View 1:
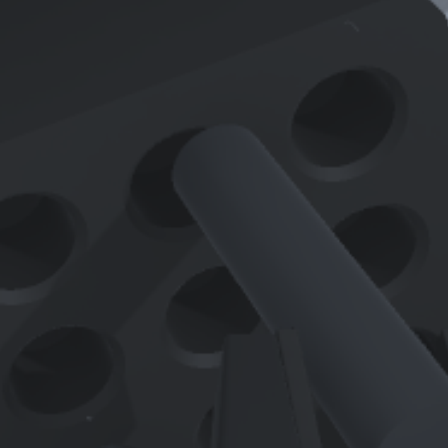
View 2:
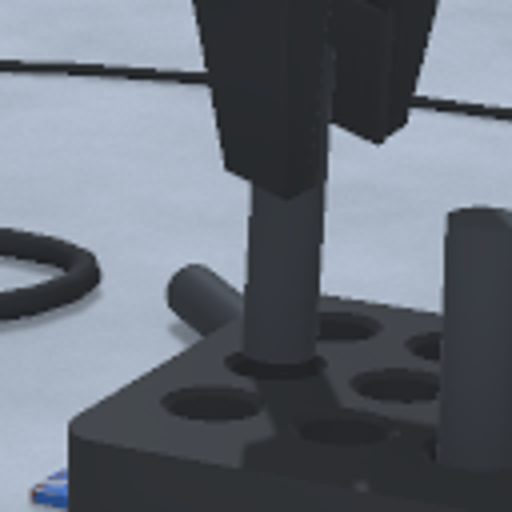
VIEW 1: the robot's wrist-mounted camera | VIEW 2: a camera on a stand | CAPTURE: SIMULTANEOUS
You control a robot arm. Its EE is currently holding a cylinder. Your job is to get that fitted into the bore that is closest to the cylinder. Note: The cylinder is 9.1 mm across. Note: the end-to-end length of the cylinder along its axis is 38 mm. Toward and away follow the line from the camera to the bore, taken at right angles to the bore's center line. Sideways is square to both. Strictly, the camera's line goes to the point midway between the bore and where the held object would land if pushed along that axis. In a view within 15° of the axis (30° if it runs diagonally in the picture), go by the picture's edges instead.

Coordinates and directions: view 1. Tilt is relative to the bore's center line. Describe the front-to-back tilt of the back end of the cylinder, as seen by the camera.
Leaning away from the camera
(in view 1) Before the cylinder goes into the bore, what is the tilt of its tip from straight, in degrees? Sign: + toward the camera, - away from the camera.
+1.9°
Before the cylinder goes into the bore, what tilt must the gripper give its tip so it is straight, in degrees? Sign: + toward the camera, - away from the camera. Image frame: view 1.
-1.9°
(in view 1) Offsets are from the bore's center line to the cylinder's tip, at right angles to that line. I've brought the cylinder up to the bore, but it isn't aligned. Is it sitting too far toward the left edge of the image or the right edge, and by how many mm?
The right edge, 3 mm
